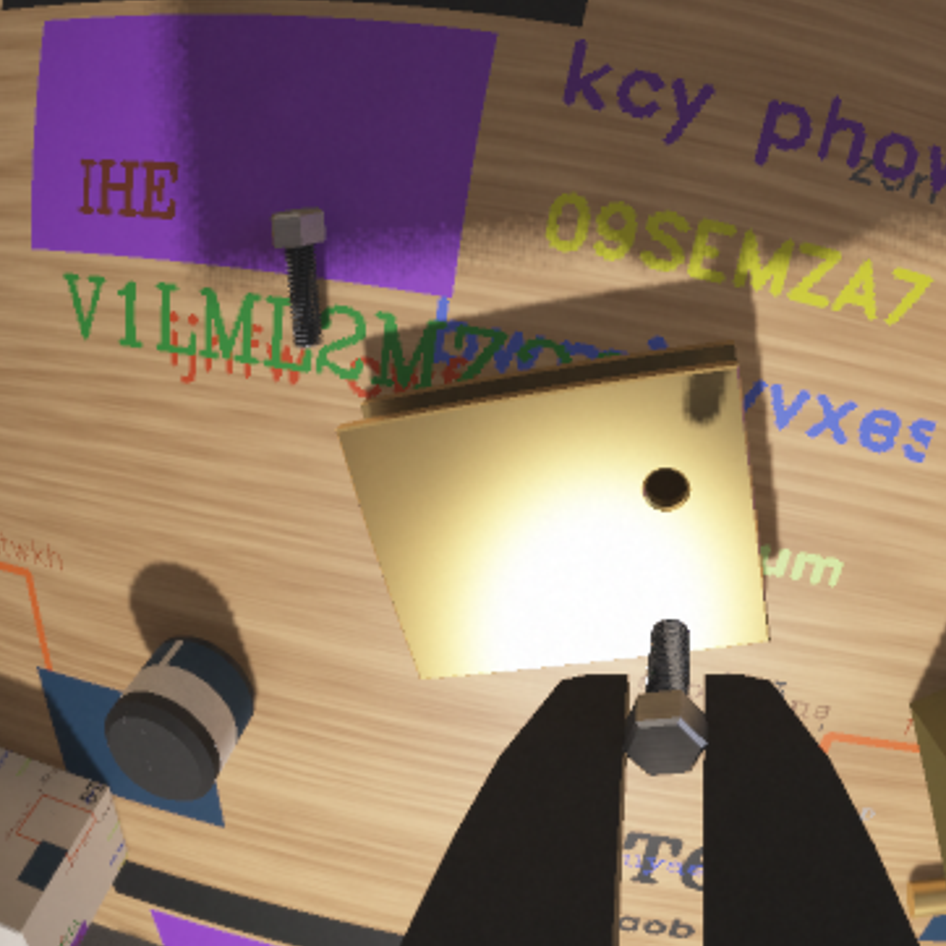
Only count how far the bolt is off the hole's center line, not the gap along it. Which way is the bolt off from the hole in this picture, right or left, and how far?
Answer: Right, 1 mm

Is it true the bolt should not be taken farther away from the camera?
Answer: Yes

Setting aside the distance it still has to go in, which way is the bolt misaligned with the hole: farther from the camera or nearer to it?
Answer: Farther
